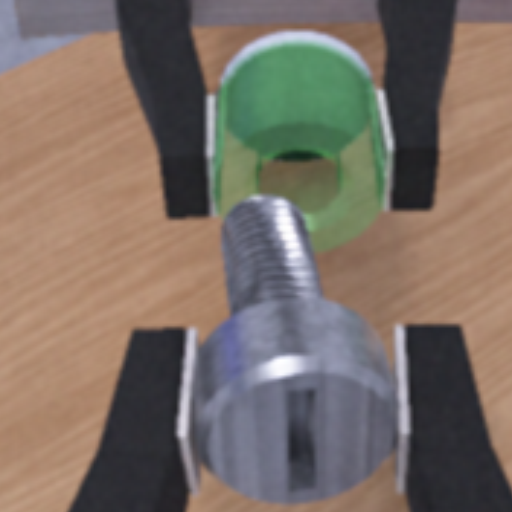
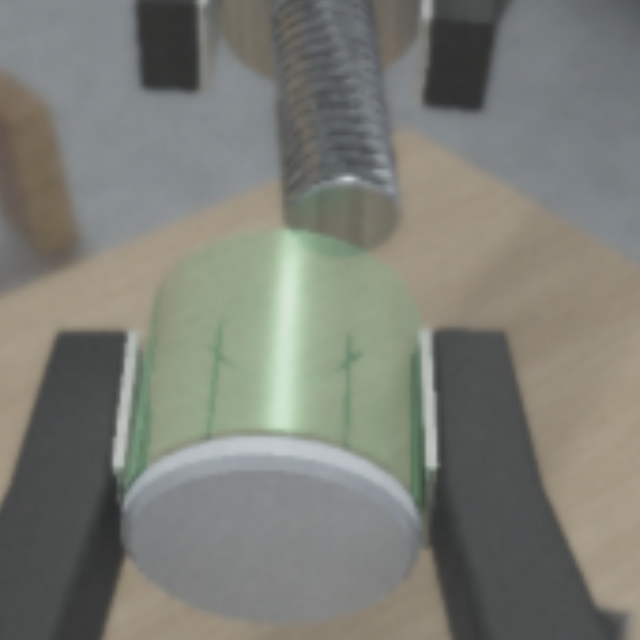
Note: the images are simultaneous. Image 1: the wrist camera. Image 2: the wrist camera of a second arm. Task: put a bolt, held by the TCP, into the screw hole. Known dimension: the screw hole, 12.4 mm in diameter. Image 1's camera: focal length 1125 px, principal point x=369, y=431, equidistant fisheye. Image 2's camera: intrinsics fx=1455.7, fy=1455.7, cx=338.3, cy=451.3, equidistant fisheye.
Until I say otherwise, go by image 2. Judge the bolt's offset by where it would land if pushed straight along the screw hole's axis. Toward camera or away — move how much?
2.9 mm away from the camera.
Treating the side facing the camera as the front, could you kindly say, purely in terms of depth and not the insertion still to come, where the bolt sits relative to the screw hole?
In front of it
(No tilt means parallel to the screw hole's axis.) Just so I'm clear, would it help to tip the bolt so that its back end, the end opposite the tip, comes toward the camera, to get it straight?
No
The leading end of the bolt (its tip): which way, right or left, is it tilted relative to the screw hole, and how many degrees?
Right, 6°
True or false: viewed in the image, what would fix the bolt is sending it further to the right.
False
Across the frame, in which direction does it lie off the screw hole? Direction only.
right
